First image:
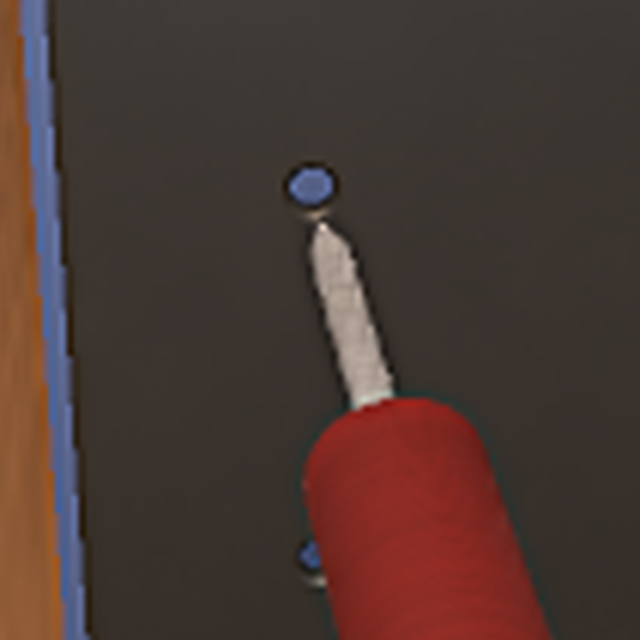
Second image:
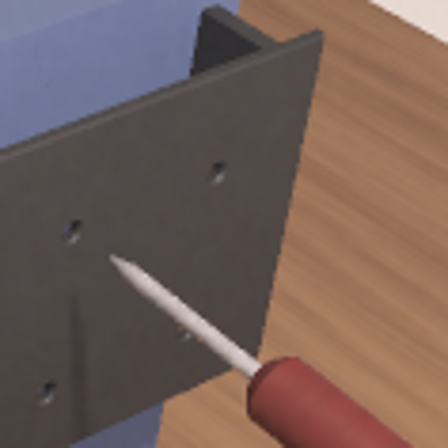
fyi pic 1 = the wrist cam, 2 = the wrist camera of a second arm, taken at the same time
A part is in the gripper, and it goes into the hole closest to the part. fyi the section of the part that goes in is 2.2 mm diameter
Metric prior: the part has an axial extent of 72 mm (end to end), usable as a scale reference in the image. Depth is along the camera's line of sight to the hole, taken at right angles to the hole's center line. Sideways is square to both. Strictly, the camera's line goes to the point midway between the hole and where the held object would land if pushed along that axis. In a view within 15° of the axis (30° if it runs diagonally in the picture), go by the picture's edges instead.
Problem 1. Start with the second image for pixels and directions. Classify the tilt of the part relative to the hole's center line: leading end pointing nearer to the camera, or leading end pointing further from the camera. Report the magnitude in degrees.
nearer, 8°
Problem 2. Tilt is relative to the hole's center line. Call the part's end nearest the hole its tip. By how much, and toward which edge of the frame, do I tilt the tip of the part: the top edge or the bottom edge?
2° toward the bottom edge
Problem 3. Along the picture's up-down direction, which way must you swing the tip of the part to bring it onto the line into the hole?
Downward
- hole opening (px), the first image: (312, 192)
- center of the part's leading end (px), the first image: (321, 225)
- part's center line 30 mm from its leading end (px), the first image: (411, 531)
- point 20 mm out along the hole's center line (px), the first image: (333, 332)
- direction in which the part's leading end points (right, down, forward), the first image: [-0.18, -0.52, 0.84]
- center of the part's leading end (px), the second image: (110, 256)
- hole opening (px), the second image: (72, 232)
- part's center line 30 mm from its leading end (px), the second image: (306, 413)
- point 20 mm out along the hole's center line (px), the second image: (191, 321)
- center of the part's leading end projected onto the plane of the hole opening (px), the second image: (73, 229)
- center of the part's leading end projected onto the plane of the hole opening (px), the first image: (315, 185)
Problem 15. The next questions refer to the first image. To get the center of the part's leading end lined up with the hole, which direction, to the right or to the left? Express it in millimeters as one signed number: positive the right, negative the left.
0
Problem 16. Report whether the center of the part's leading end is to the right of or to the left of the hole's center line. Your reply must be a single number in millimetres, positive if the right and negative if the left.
0
